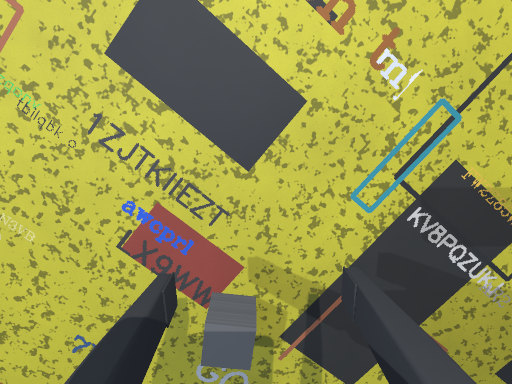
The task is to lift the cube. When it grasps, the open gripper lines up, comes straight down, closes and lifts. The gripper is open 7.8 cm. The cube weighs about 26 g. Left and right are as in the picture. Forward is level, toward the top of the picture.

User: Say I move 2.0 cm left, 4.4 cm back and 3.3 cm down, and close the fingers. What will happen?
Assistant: It's held firmly, and lifts cleanly.
